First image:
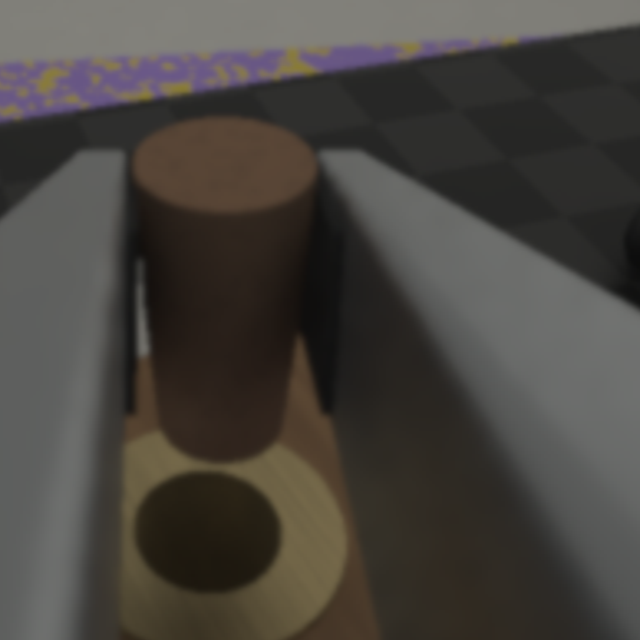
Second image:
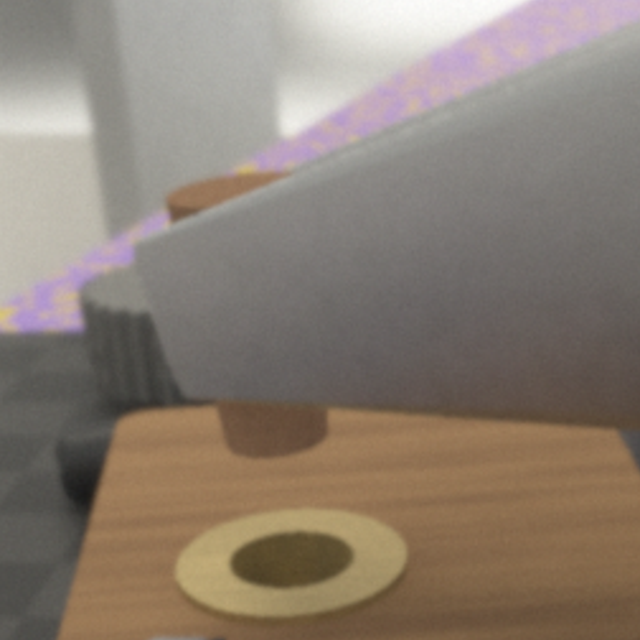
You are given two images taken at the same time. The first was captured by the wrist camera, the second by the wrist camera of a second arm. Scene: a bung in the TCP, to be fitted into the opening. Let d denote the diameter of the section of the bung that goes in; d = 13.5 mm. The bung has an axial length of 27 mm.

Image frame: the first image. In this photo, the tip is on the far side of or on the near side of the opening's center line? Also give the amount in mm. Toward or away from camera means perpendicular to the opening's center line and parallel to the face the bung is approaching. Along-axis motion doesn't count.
0.7 mm to the far side
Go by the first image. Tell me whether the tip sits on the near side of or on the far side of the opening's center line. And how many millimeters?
0.7 mm to the far side
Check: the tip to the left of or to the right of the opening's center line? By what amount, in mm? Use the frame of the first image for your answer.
0.6 mm right
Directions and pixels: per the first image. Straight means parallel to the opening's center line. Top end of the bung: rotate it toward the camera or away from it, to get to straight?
Toward
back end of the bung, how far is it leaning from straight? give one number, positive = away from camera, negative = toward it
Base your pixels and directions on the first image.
+3°
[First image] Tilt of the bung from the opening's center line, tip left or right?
Right
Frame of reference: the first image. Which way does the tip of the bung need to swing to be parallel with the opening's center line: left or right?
Left
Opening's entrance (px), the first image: (207, 528)
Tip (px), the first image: (220, 418)
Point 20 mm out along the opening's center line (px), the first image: (215, 378)
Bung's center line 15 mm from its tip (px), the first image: (222, 283)
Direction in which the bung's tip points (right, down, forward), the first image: [0.02, 0.86, 0.51]
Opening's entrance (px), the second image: (291, 558)
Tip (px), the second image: (277, 438)
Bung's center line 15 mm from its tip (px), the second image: (255, 304)
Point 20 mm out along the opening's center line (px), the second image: (275, 392)
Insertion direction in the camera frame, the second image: [0.04, 0.86, 0.51]
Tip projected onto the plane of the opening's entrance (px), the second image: (289, 555)
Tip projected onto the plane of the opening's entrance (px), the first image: (214, 522)
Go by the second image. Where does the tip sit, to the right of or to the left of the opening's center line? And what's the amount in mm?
0.3 mm left
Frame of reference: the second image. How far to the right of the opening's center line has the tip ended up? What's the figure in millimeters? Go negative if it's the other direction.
-0.3
